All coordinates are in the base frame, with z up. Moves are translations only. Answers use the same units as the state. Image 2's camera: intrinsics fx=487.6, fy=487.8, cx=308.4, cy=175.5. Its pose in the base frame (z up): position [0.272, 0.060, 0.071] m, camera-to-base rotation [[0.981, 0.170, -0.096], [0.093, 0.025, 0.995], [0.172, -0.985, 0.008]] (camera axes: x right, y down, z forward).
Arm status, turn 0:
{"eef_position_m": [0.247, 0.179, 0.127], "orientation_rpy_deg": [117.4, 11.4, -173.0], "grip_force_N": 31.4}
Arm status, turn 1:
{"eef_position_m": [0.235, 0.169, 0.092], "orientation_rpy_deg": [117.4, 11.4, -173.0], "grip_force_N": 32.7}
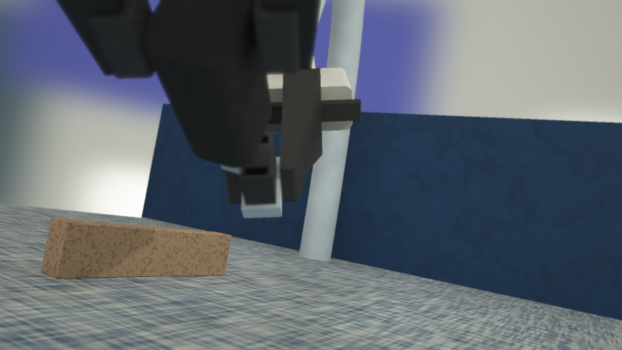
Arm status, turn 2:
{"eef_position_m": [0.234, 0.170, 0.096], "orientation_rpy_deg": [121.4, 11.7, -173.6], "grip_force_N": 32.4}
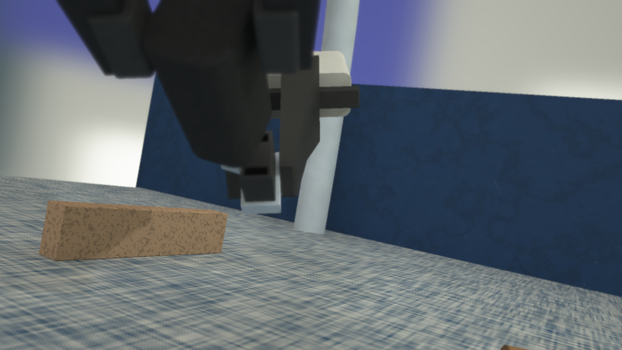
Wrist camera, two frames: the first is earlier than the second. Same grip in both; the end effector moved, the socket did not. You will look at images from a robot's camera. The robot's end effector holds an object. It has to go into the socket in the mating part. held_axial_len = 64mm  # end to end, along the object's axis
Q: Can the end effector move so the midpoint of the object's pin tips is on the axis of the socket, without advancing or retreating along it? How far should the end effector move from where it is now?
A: [0.005, 0.001, 0.001]

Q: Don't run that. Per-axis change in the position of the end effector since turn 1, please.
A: [-0.001, 0.001, 0.004]
